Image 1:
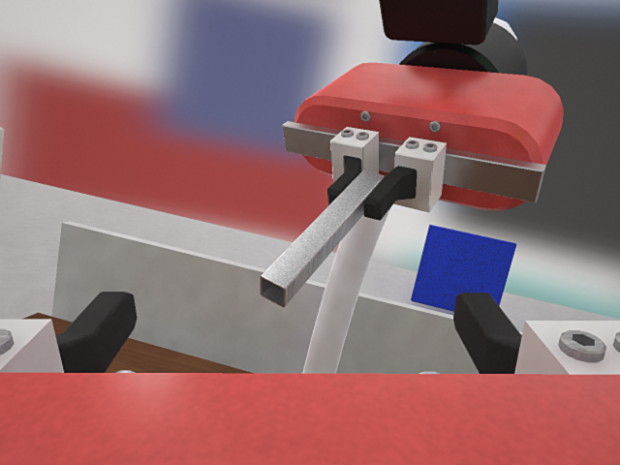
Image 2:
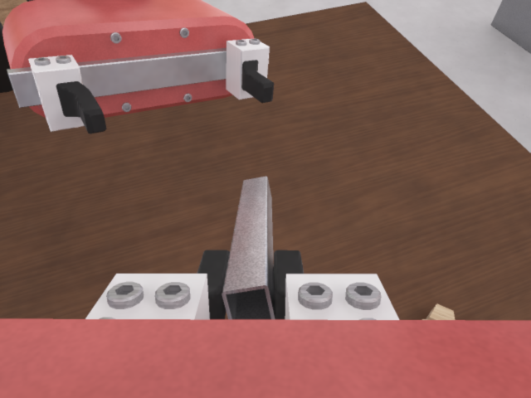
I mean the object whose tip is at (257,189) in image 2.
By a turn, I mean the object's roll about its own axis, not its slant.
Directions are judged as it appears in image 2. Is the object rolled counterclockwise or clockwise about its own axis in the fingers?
counterclockwise
